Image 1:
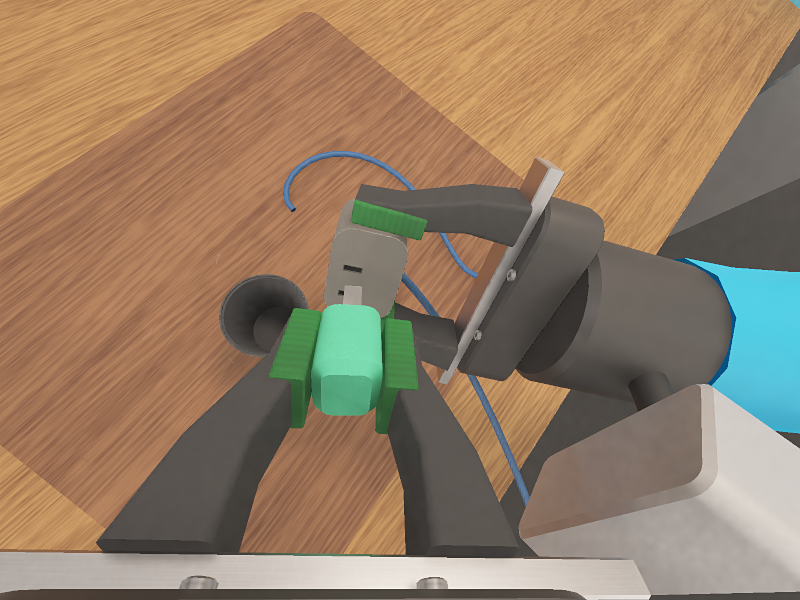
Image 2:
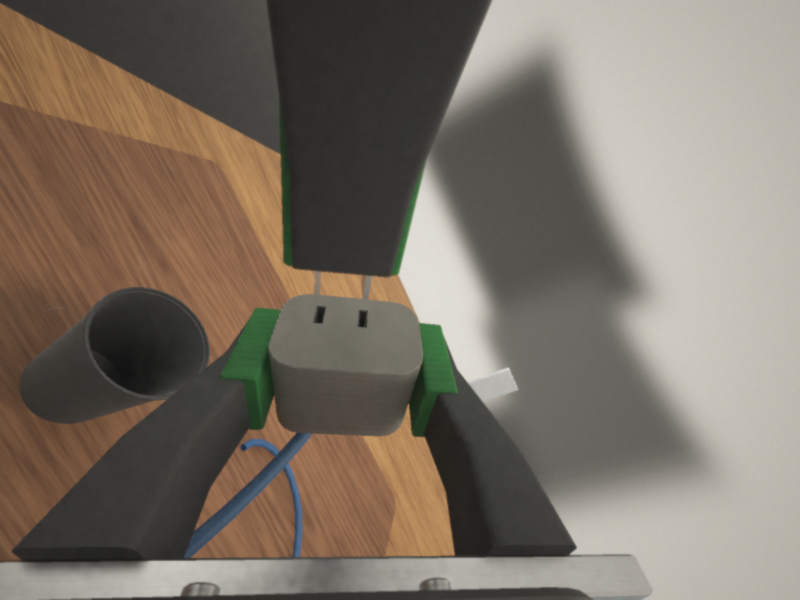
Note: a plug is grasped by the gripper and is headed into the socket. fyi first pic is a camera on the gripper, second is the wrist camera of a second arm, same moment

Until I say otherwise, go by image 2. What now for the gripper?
Swing the plug's tail end 2.3 degrees away from the camera, pivoting on its tip. Turn it 7.7 degrees clockwise, as seen from its tail end. Shift the plug 0.6 mm right and 2.2 mm away from the camera. Then push it straight in.
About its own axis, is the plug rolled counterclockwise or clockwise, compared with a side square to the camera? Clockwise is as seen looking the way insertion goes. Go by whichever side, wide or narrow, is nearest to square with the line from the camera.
Counterclockwise
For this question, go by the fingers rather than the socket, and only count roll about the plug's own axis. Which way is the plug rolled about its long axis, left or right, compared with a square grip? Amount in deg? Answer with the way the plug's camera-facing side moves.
2.8 degrees right
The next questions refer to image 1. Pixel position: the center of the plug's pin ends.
[352, 300]
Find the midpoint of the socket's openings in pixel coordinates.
[349, 282]
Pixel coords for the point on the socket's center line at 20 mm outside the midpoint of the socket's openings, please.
[344, 313]
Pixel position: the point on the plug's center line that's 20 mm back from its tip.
[350, 336]
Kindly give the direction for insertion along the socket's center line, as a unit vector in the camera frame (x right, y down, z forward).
[-0.03, -0.61, 0.80]
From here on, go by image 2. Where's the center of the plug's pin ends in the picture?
[341, 291]
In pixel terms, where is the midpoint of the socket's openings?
[341, 316]
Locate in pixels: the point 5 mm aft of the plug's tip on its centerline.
[342, 277]
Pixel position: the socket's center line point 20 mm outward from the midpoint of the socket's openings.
[345, 259]
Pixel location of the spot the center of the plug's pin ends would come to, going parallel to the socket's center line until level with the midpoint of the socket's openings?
[338, 321]
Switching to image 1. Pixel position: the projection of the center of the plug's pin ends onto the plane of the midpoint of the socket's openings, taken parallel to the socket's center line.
[354, 284]
